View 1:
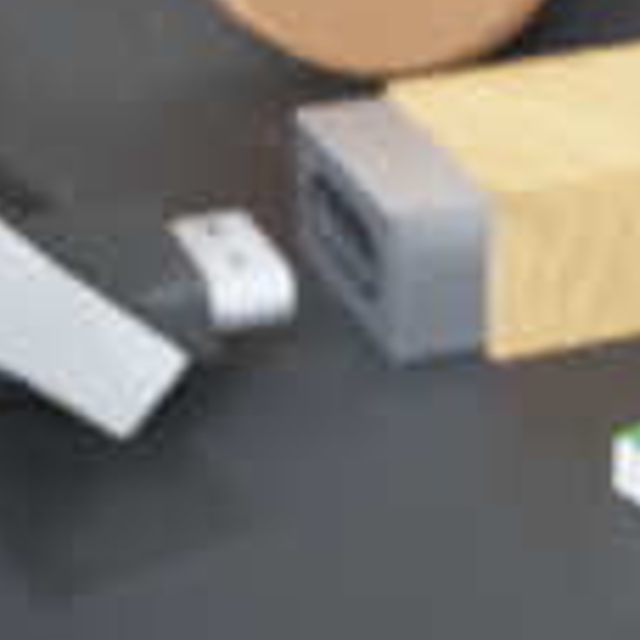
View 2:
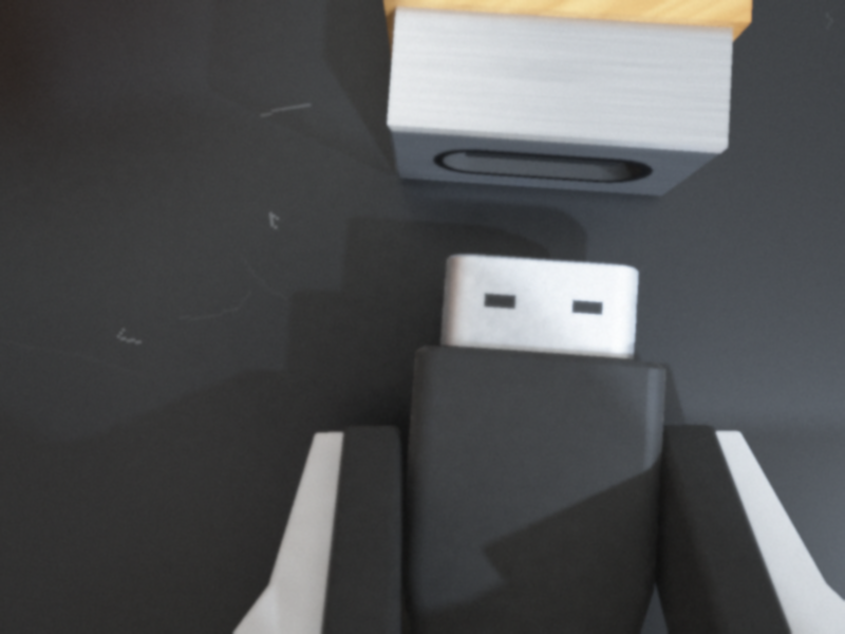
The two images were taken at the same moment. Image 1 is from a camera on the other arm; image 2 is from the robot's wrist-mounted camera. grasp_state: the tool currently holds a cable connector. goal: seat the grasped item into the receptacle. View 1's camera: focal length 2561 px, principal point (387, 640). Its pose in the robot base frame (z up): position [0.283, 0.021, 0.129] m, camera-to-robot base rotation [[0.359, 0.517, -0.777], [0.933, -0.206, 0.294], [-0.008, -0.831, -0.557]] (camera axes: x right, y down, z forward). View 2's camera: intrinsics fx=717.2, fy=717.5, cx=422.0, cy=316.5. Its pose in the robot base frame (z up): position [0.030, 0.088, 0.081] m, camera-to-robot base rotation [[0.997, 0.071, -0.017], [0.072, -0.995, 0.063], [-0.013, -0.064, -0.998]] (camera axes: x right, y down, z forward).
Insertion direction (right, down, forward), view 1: [0.93, -0.21, 0.29]
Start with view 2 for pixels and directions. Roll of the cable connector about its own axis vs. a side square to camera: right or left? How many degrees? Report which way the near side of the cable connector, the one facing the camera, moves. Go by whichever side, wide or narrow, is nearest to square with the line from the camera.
Right, 8 degrees
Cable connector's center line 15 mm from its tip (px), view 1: (131, 287)
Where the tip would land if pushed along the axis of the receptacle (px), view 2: (547, 171)
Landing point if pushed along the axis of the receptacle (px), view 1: (346, 250)
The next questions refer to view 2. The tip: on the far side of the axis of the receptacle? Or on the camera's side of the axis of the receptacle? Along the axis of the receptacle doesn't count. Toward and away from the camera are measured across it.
Far side
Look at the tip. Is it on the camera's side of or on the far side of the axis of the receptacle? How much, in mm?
Far side, 1.8 mm
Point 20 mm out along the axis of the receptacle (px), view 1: (168, 263)
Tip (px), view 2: (541, 263)
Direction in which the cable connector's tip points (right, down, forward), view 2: [0.07, -1.00, 0.06]
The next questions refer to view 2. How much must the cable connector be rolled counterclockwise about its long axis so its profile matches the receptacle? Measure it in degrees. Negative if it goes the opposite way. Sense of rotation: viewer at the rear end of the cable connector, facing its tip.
0
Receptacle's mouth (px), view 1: (343, 233)
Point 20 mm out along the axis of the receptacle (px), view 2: (529, 366)
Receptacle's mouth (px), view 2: (541, 166)
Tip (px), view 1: (264, 265)
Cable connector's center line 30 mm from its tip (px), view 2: (522, 563)
